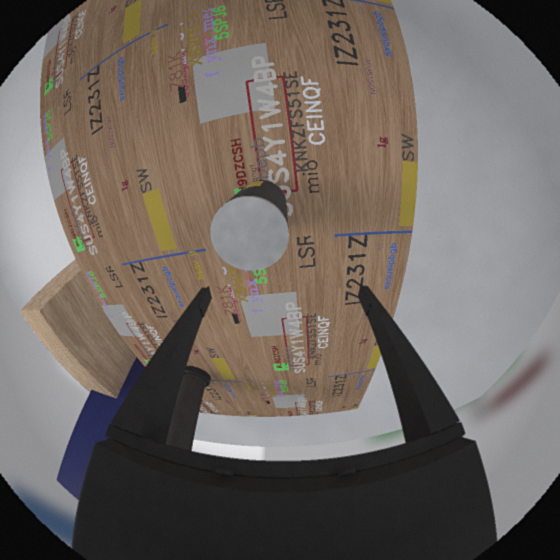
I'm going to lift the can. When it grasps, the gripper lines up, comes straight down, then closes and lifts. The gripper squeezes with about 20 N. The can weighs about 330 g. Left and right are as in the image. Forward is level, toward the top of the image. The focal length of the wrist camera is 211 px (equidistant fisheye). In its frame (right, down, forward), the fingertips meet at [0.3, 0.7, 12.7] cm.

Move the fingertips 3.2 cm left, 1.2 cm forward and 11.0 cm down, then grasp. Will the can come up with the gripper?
Yes

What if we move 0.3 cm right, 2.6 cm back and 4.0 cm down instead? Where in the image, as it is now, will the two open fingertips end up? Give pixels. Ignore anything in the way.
[233, 288] and [342, 287]

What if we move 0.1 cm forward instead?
[210, 291] and [358, 290]
